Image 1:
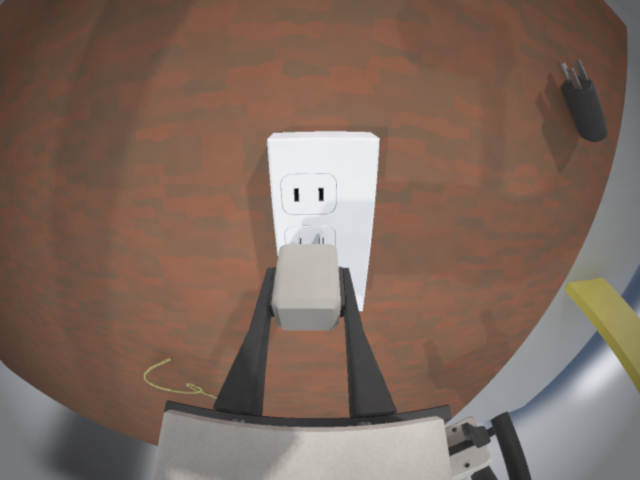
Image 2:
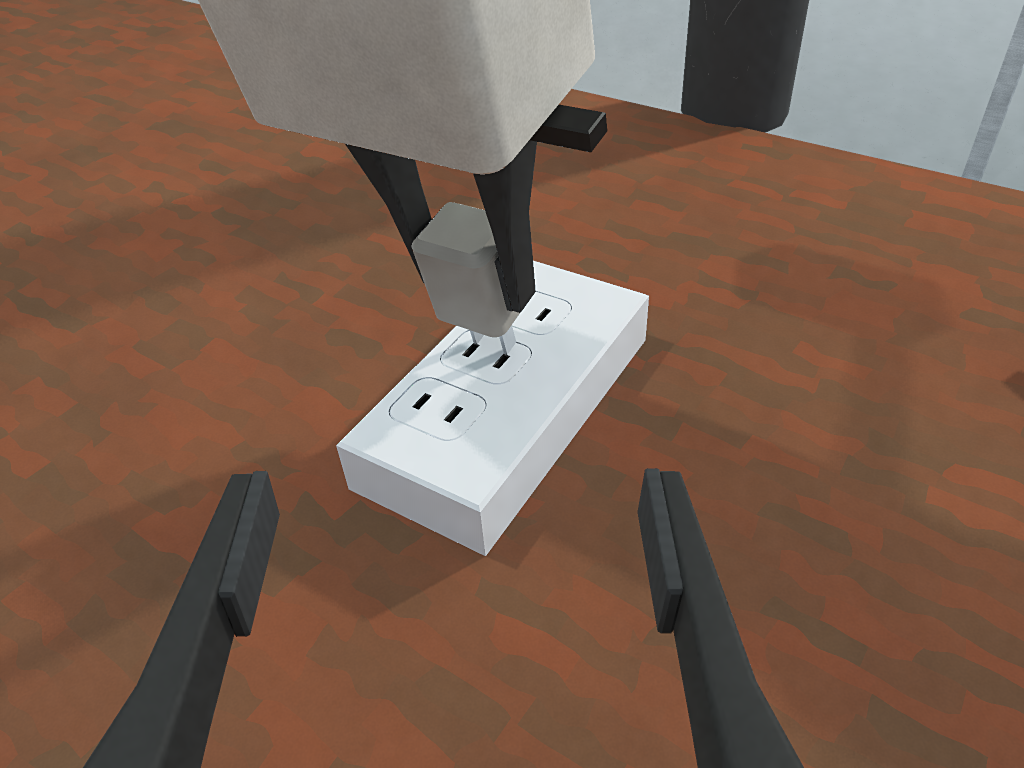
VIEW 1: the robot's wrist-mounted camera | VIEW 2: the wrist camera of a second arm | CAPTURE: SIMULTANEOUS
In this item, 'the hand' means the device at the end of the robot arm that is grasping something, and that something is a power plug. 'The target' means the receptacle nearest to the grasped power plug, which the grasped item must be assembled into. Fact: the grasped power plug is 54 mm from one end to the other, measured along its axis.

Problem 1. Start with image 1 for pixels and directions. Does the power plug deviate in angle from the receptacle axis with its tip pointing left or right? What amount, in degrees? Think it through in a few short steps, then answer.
Tip at [309, 234]
50 mm back along its center line: [306, 312]
If it were straight, that would be at [309, 297]
The difference has a component of 2.6 px left
At about 2.43 px/mm, that's 2.6 / 2.43 = 1.1 mm
Its tail end leans asin(1.1 / 50) = 1° that way, so its tip points right
Answer: Right, 1 degree
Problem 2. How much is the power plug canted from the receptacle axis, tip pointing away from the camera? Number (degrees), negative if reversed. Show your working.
If it were straight, the power plug would be seen about 30° from end-on
It's seen about 41° from end-on
Its tail end leans 41 - 30 = 11° farther from the camera, so its tip points closer to the camera
Answer: -11
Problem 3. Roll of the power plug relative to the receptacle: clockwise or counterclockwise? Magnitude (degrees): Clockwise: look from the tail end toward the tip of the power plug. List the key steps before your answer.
Across its tip, its midline runs from [297, 234] to [322, 234]
Matched to the receptacle, that would run from [297, 234] to [322, 234]
So it's rolled about 0°
Answer: 0 degrees
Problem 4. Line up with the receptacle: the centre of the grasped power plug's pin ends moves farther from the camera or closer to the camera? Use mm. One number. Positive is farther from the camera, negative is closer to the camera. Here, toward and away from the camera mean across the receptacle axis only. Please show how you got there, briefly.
Image 1: tip at [309, 234], receptacle at [310, 243]
Image 2: tip at [495, 343], receptacle at [485, 355]
Let g be the gap along the axis, d the offset away from image 1's camera, and s the offset to the right in image 1
s ≈ -0.3 mm
In image 1 it looks -4.9 mm out along the axis: 0.53 g + 0.85 d = -4.9
In image 2 it looks 4.0 mm out along the axis: 0.76 g - 0.51 d - 0.4 s = 4.0
Solving: g = 0.9 mm, d = -6.3 mm
Answer: 6.3
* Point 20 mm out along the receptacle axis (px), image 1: [310, 264]
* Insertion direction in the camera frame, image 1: [-0.04, -0.51, 0.86]
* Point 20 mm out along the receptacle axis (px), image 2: [481, 310]
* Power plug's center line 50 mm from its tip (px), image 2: [464, 237]
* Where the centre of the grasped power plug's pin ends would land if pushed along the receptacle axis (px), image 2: [495, 345]
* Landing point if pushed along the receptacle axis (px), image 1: [309, 233]
